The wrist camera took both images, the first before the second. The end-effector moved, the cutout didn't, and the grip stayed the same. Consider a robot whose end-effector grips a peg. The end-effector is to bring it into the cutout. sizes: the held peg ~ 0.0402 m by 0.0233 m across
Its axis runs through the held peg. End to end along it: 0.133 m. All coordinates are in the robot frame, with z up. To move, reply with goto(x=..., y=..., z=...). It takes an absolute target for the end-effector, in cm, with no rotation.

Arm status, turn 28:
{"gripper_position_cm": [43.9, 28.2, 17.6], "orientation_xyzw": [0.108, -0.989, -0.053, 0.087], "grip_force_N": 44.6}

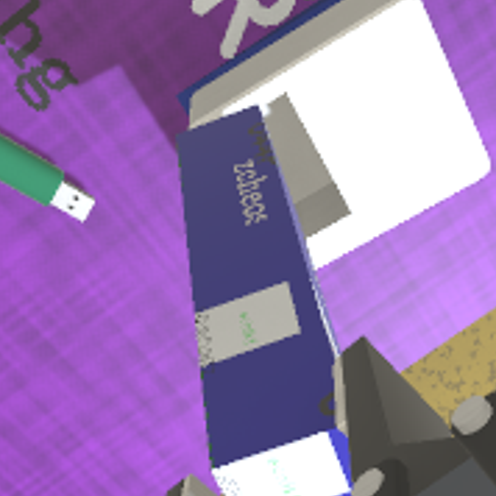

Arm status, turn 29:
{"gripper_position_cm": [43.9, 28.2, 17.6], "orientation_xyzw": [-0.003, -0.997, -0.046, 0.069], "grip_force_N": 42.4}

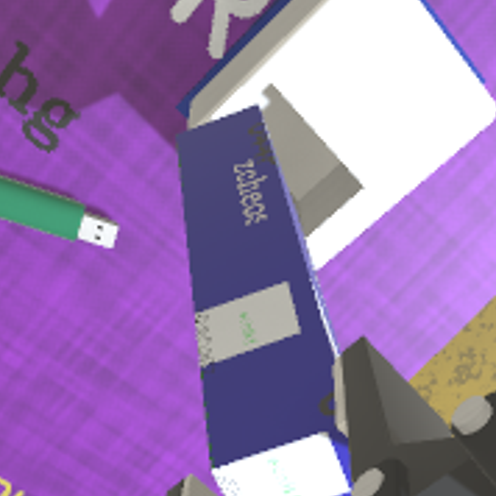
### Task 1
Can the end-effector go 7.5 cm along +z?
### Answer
goto(x=43.9, y=28.2, z=25.1)
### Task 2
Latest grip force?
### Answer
42.4 N
